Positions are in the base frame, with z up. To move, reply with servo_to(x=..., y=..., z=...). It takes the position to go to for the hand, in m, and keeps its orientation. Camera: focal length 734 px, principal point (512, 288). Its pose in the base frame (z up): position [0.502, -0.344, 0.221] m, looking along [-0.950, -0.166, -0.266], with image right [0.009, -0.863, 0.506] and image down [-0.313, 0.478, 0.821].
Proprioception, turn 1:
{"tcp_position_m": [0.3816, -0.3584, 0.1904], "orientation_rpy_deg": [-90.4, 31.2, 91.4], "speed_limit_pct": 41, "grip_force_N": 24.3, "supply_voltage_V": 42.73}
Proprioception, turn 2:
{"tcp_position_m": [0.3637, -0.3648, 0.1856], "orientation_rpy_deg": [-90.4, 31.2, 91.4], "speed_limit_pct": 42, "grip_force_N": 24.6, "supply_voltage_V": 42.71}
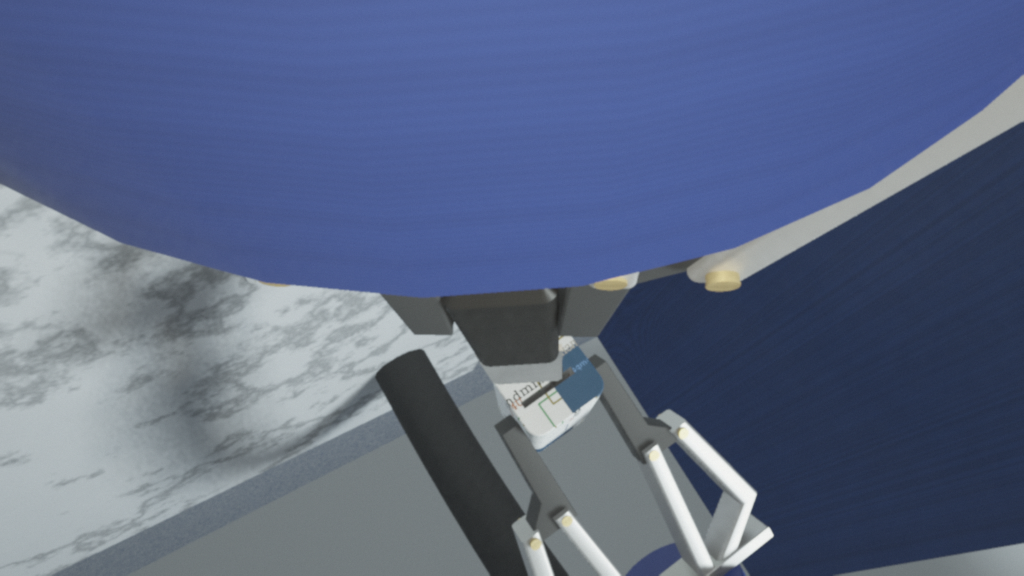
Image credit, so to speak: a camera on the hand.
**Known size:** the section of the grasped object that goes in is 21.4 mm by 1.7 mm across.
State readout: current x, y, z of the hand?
[0.3637, -0.3648, 0.1856]

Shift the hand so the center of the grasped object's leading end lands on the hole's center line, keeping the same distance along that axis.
servo_to(x=0.3639, y=-0.3726, z=0.1868)

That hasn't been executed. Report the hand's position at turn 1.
[0.3816, -0.3584, 0.1904]

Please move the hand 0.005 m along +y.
servo_to(x=0.3637, y=-0.3598, z=0.1856)
